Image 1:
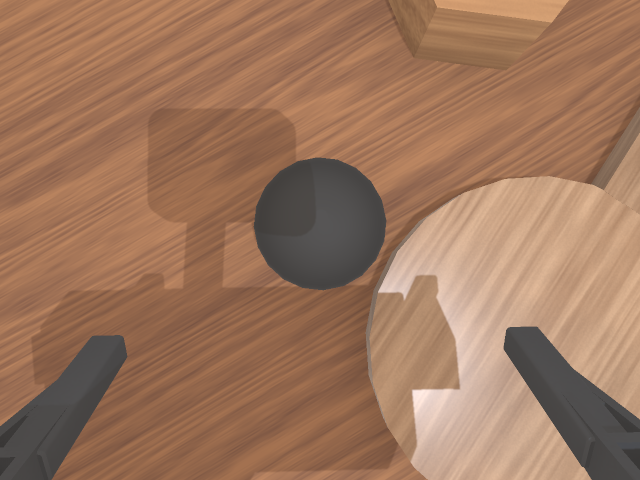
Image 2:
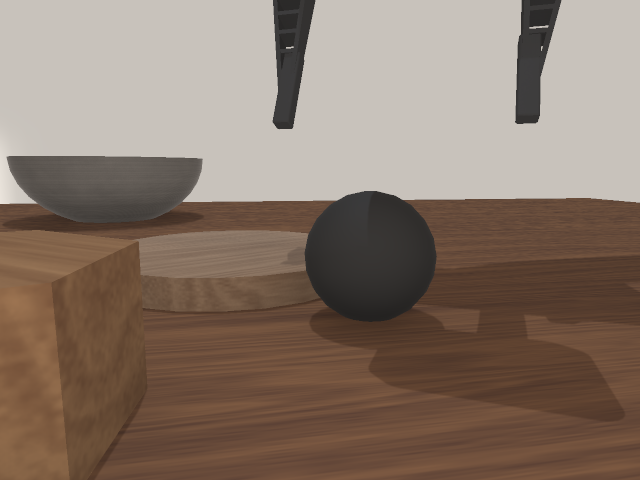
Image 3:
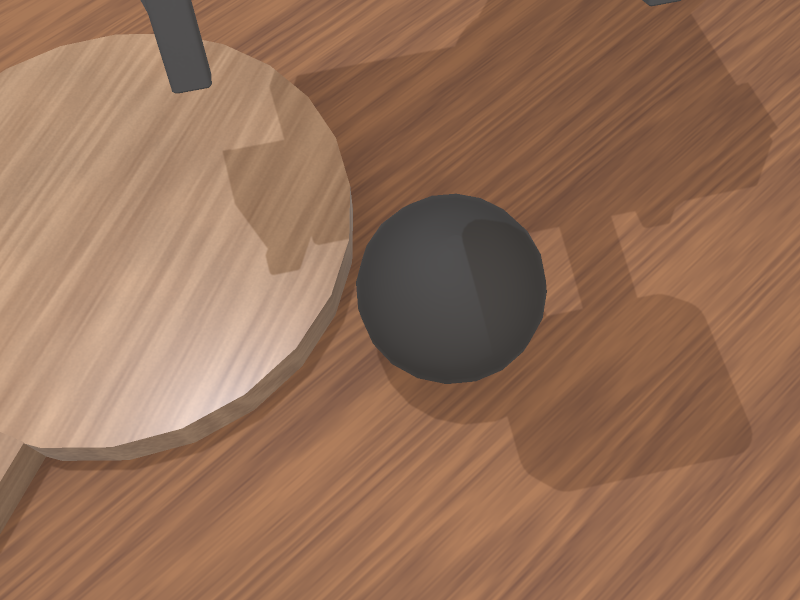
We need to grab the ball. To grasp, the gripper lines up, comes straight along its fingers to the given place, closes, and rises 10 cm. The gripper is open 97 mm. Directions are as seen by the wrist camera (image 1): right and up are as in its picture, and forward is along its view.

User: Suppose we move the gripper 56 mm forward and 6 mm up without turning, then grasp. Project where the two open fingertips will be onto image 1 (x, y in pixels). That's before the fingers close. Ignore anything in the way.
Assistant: (188, 295) and (445, 290)

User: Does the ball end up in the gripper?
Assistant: No

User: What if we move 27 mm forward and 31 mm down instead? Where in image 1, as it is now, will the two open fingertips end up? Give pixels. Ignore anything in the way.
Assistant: (162, 425) and (470, 418)

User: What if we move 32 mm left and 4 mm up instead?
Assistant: (0, 331) and (379, 323)

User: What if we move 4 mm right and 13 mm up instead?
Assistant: (142, 296) and (519, 289)

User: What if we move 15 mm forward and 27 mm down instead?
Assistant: (147, 428) and (483, 420)

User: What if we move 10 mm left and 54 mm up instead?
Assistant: (87, 136) and (465, 130)

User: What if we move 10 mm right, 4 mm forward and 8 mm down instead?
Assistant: (169, 374) and (534, 366)
